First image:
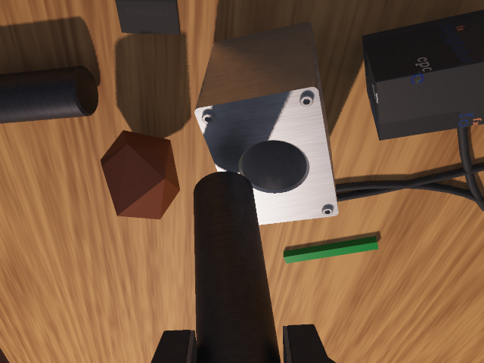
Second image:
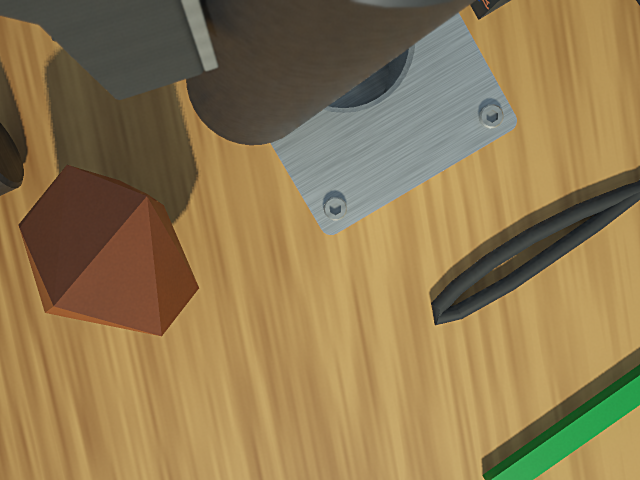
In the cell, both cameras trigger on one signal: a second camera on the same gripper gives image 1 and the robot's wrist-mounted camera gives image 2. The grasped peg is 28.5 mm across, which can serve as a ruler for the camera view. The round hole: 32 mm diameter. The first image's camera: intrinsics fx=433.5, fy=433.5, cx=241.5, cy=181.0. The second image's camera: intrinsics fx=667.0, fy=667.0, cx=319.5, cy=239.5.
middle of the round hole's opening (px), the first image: (273, 168)
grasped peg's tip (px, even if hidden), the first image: (223, 191)
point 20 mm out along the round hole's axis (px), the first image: (272, 197)
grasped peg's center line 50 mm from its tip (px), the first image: (231, 280)
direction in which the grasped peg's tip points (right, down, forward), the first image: [-0.09, -0.69, 0.72]
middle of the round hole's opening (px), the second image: (343, 39)
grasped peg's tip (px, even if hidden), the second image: (251, 81)
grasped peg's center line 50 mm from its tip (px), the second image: (279, 21)
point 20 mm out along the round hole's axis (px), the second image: (348, 19)
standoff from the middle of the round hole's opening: 12.3 mm
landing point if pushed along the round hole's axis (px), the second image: (255, 88)
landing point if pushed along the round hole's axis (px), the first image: (225, 173)
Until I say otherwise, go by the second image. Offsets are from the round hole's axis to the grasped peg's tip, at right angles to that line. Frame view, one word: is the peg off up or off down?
down
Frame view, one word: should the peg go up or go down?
up
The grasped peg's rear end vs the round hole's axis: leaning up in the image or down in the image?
up
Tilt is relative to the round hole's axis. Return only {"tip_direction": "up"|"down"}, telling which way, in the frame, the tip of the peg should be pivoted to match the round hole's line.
{"tip_direction": "up"}
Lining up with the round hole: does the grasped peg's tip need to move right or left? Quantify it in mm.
right, 21.1 mm
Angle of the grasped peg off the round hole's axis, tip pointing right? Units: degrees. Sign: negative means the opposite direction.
-10
